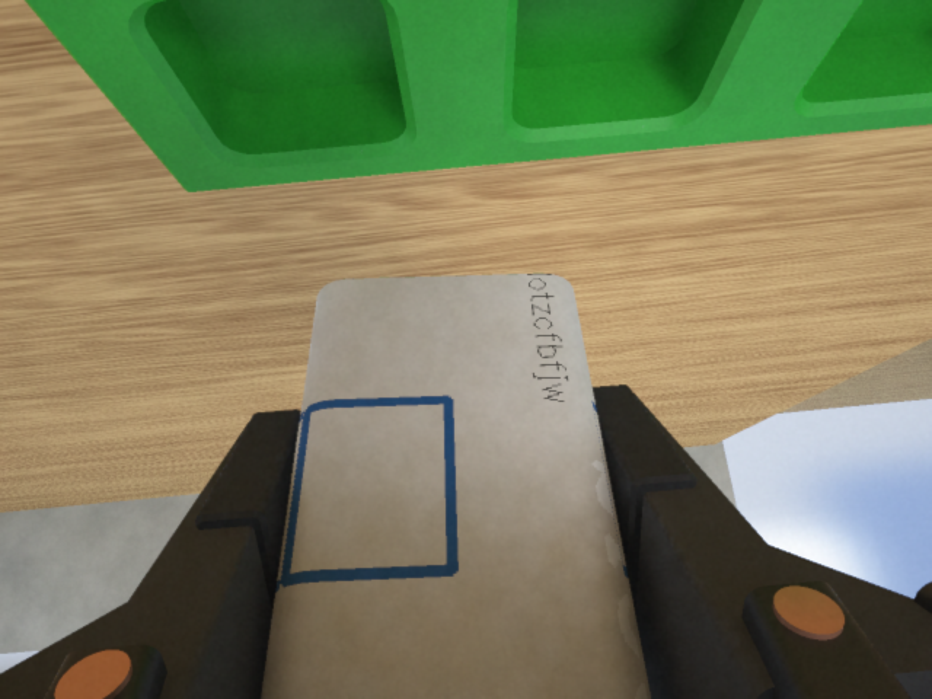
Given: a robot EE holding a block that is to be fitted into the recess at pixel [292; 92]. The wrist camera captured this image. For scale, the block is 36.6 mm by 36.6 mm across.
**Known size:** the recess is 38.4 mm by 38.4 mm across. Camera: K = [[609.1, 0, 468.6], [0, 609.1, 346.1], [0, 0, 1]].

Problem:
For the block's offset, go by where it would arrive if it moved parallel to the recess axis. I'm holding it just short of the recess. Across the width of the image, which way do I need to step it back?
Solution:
To the left.

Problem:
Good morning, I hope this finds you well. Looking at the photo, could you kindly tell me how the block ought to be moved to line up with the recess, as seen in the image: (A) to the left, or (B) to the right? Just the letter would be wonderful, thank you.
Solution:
A

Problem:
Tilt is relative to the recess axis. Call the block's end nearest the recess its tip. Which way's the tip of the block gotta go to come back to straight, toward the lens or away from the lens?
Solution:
Toward

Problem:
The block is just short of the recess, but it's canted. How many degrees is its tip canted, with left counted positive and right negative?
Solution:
-5°

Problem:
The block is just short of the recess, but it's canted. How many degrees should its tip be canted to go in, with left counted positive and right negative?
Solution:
+5°

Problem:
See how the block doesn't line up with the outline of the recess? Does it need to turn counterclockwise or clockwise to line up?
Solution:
counterclockwise
